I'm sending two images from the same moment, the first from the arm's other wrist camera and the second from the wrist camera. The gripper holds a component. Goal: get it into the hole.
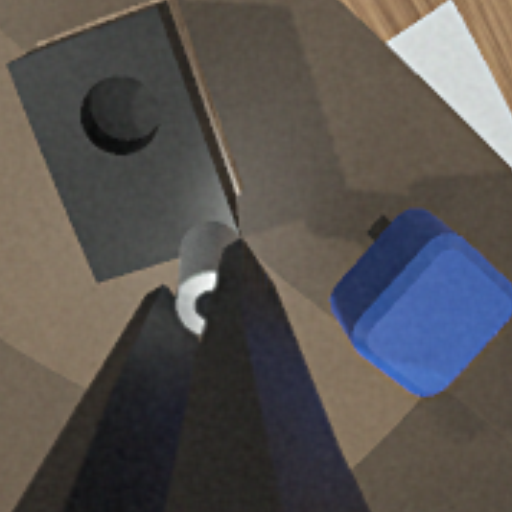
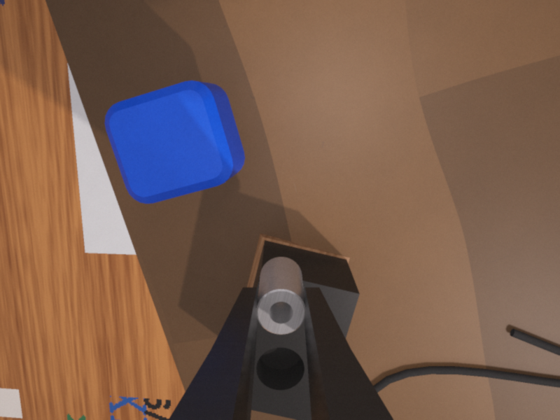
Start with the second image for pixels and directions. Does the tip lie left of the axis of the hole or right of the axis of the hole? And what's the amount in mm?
0 mm

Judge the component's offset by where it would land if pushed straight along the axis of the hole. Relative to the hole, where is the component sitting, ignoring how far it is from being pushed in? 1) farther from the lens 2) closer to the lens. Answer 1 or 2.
2

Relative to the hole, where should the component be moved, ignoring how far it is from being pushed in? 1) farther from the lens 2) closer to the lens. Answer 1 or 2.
1
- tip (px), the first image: (211, 251)
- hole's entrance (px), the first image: (120, 115)
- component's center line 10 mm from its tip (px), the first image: (211, 272)
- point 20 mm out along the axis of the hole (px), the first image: (105, 142)
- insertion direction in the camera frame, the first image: [0.00, -0.25, 0.97]
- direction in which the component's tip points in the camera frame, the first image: [0.00, -0.25, 0.97]
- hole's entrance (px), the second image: (280, 369)
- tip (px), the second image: (281, 276)
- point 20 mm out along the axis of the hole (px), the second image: (280, 410)
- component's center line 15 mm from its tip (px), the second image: (281, 298)
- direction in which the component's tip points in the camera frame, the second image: [0.00, -0.25, 0.97]
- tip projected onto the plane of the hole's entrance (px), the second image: (281, 274)
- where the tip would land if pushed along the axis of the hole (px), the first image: (211, 248)

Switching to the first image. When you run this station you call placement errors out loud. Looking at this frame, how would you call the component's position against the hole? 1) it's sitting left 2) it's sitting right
2
